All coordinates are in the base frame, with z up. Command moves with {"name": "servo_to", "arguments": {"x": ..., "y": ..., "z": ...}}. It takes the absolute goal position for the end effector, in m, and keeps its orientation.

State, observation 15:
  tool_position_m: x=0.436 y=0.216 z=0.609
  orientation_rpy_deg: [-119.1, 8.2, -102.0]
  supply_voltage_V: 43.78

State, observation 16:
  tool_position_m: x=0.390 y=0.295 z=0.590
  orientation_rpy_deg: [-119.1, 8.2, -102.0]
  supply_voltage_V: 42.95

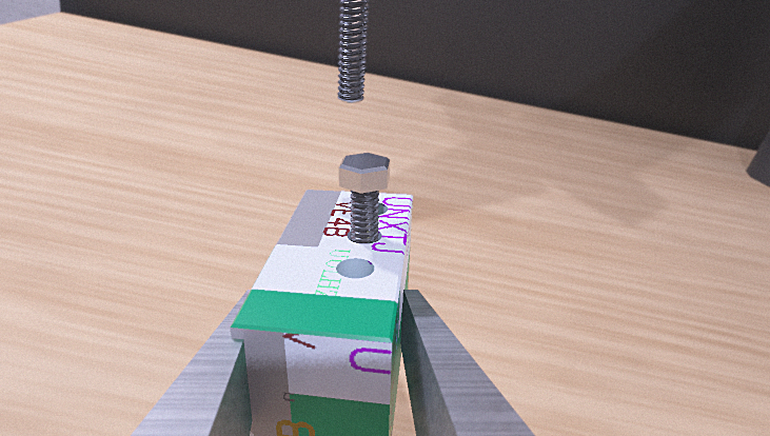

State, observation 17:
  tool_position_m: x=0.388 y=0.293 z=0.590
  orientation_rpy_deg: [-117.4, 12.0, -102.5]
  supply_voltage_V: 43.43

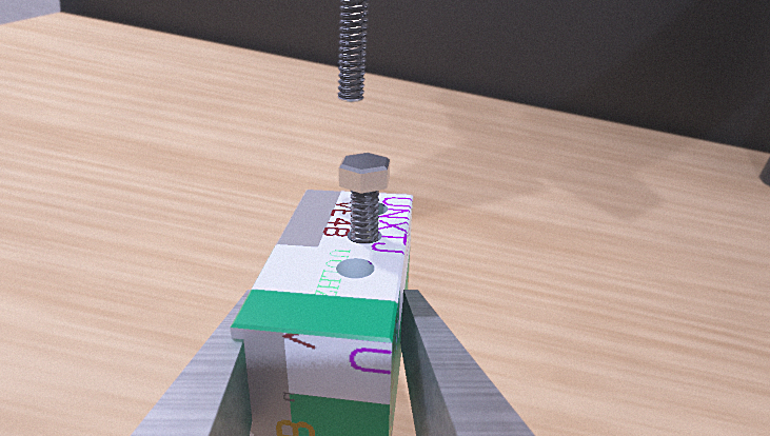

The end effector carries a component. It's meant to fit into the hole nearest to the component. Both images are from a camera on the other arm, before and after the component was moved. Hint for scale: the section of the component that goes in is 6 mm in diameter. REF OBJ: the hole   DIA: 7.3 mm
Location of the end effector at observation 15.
x=0.436 y=0.216 z=0.609
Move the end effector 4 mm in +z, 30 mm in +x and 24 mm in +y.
{"name": "servo_to", "arguments": {"x": 0.418, "y": 0.317, "z": 0.594}}
